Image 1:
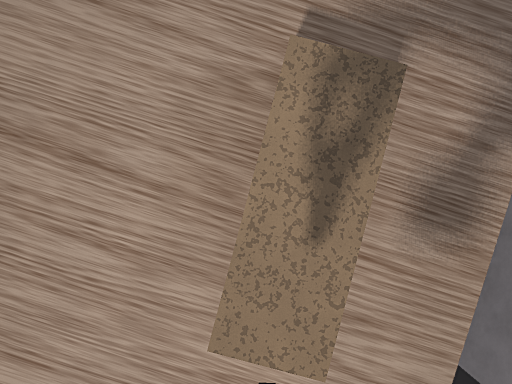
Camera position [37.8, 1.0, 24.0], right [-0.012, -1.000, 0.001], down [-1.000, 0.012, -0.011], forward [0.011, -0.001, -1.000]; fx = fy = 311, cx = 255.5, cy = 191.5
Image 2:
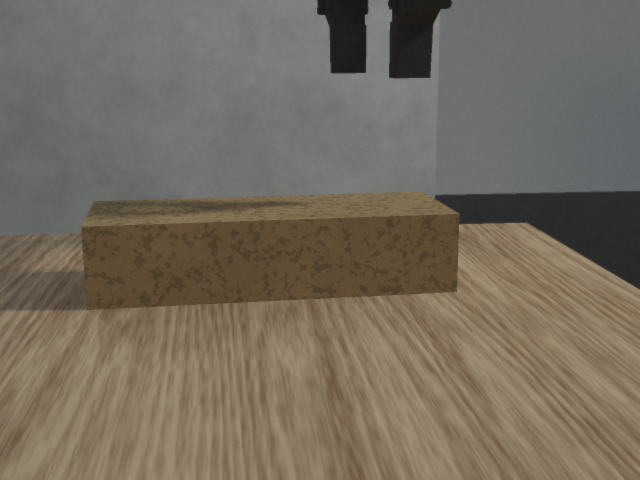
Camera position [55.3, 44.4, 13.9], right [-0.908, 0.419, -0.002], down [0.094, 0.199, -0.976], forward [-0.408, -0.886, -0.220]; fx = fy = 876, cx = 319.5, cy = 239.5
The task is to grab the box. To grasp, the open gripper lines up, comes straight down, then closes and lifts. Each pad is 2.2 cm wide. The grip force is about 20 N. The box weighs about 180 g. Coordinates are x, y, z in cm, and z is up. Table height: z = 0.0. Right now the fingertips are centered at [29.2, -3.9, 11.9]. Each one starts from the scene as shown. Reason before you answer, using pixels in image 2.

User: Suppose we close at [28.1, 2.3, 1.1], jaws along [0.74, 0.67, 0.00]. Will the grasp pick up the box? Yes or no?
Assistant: Open fingertips: [422, 282] and [458, 251]
Their height above the table: 1.1 cm
Way in: clear.
The fingers overlap it by 3.4 cm from their tips.
They meet a corner or a slope.
That's too steep for friction to hold.
Answer: No

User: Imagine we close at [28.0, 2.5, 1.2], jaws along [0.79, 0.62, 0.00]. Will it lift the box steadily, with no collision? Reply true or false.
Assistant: Open fingertips: [420, 281] and [466, 251]
Their height above the table: 1.2 cm
Way in: clear.
The fingers overlap it by 3.4 cm from their tips.
They meet a corner or a slope.
That's too steep for friction to hold.
Answer: false
